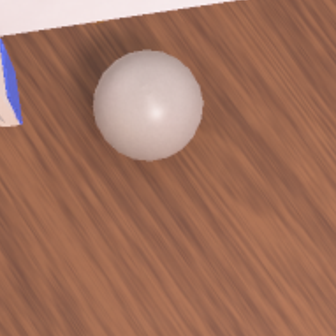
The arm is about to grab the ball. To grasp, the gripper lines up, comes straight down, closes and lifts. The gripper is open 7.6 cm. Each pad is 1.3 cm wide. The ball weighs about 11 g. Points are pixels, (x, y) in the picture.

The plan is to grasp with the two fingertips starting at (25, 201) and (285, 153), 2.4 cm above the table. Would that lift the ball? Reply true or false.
false
